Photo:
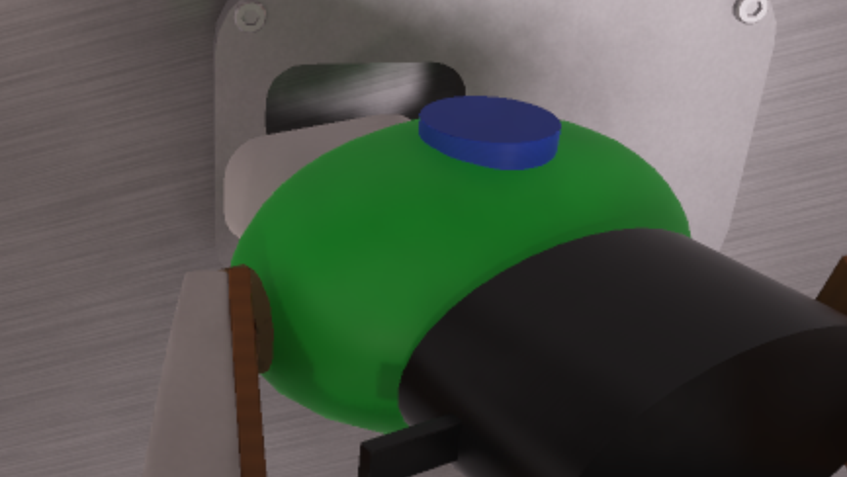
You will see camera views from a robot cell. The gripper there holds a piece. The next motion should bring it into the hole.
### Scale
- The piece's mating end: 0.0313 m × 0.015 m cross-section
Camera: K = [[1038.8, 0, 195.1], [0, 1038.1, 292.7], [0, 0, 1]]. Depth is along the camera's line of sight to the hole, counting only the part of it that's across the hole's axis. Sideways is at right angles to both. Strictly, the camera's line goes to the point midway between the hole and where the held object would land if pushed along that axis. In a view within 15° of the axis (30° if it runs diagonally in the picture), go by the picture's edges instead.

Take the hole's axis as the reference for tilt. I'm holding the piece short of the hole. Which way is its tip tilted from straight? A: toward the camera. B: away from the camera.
A
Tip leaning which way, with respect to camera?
Toward the camera.
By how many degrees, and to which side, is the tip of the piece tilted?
21° to the left
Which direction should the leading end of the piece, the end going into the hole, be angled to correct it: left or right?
right
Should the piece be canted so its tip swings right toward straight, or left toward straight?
Right
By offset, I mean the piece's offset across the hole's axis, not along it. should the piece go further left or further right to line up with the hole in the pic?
further right
